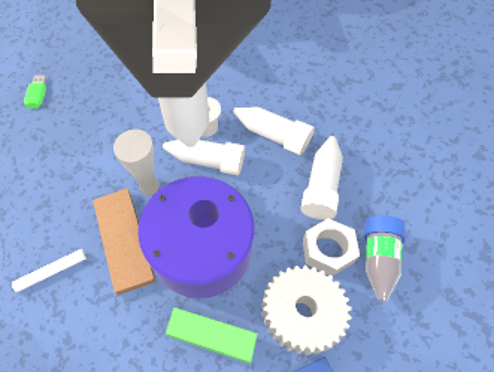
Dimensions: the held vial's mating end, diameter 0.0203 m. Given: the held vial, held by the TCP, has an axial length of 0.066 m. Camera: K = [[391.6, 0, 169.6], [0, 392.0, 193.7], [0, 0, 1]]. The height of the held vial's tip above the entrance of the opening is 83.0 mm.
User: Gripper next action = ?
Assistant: It's lined up and straight, so guide it straight in.
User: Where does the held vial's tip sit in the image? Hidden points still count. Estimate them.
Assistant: (191,143)
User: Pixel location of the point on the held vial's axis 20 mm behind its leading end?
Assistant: (186,117)
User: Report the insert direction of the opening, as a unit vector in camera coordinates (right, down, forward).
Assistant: [0.15, 0.46, 0.88]
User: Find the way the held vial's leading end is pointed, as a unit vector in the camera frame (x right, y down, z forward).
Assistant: [0.15, 0.46, 0.88]
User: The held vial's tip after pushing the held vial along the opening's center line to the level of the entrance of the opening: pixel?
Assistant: (203,213)
